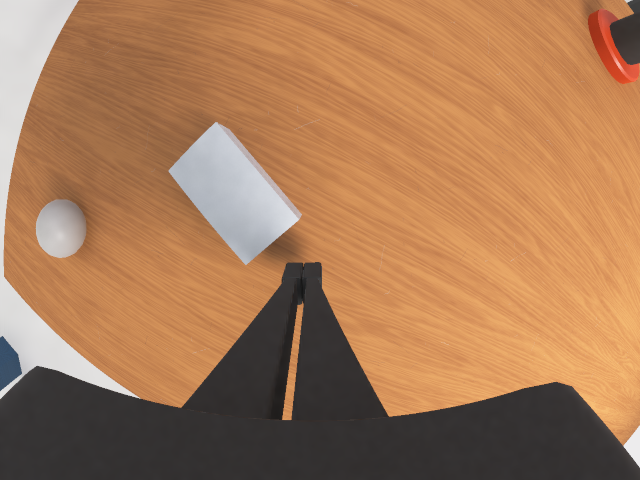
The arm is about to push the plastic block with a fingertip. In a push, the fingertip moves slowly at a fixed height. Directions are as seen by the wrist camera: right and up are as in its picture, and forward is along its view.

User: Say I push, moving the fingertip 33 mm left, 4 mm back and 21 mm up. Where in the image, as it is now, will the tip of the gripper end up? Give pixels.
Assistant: [248, 240]

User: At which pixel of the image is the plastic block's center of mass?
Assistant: [235, 192]

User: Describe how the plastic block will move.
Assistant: It slides, and turns clockwise by about 15° (seen from above).

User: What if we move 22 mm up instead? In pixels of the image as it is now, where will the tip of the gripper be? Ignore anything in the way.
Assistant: [304, 238]

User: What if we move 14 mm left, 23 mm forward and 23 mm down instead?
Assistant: [286, 303]

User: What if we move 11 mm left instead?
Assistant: [286, 274]

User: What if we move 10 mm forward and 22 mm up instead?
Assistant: [305, 238]

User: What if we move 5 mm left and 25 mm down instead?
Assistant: [297, 315]

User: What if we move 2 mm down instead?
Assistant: [304, 277]
